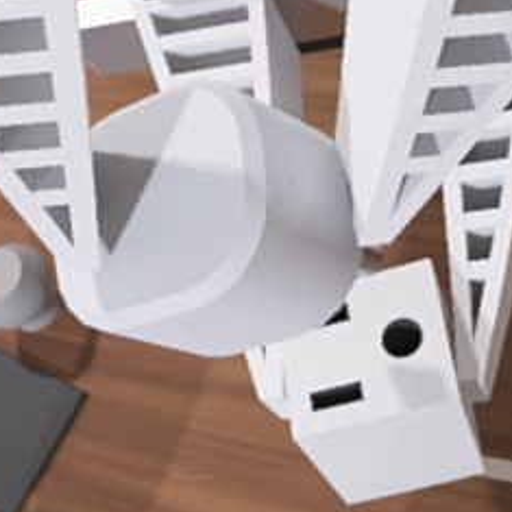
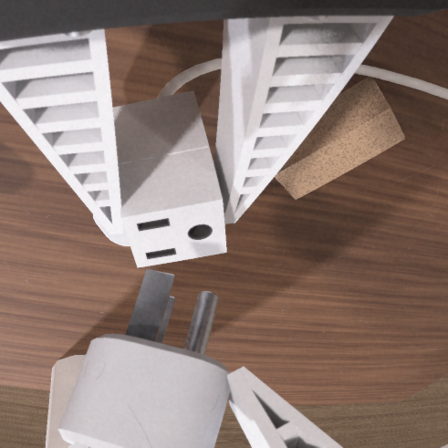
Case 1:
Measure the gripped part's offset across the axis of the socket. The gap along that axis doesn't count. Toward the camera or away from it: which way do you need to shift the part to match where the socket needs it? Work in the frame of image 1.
Toward
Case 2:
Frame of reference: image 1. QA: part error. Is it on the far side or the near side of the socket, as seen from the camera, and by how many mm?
Far side, 4.2 mm
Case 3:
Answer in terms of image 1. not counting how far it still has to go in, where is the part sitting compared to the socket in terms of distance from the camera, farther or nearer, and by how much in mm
farther, 4.2 mm
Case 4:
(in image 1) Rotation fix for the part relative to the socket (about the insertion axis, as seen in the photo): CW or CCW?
CCW
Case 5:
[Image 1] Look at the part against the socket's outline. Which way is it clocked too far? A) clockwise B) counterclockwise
A
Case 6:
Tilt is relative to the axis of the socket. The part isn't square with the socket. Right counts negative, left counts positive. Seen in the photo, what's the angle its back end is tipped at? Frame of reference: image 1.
22°
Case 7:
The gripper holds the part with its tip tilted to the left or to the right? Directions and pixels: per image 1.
The tip is tilted to the right.
